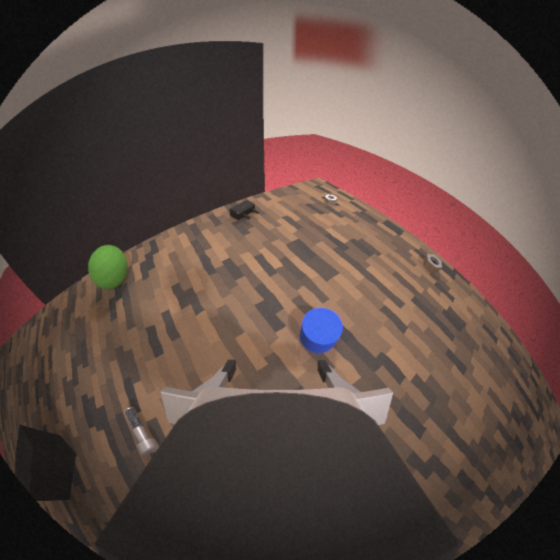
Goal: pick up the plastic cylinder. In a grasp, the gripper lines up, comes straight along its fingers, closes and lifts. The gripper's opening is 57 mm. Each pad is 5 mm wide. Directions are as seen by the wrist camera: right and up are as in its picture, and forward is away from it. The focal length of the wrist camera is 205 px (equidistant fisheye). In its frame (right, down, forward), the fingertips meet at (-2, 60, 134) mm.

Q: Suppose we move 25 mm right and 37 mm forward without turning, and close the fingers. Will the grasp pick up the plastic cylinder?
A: No.
